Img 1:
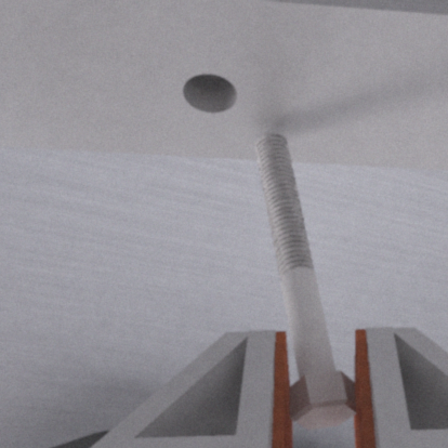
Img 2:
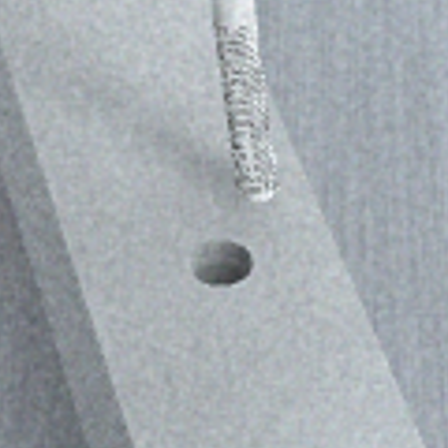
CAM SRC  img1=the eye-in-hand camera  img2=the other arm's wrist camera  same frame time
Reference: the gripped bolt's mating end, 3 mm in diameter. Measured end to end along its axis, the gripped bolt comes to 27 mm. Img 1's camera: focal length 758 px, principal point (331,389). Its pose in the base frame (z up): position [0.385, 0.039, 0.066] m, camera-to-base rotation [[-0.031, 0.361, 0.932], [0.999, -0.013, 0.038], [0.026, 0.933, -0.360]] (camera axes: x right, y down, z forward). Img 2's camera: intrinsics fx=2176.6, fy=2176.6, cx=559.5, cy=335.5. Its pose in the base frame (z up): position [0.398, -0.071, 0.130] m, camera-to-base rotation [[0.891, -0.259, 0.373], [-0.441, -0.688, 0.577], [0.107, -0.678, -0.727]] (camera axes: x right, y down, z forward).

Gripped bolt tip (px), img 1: (270,142)
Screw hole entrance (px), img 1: (210,94)
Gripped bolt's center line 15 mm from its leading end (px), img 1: (299,283)
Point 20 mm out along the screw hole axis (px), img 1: (201,306)
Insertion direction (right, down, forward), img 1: [-0.03, -0.93, 0.36]
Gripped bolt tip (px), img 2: (257,189)
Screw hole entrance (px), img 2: (220,263)
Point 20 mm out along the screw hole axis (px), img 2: (218,42)
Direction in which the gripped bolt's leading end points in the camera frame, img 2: [0.02, 0.76, 0.65]
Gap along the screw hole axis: 1.3 mm
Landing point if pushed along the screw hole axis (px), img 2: (257,202)
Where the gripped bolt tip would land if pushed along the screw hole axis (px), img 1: (270,131)

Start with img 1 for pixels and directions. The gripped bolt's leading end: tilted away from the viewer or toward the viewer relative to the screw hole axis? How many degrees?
4° away

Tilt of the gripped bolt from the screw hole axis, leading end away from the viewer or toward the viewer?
Away

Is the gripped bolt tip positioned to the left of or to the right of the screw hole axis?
Right

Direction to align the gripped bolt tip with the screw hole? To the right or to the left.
Left

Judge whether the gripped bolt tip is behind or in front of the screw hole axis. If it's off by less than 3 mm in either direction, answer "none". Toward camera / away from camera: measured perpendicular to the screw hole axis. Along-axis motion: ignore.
Behind

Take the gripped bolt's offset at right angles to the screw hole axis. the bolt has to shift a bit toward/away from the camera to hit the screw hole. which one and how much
toward, 4.2 mm

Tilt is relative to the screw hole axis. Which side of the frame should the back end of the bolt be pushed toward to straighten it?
Left

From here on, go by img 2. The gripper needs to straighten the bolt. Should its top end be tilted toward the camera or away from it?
toward

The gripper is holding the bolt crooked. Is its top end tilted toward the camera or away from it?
away
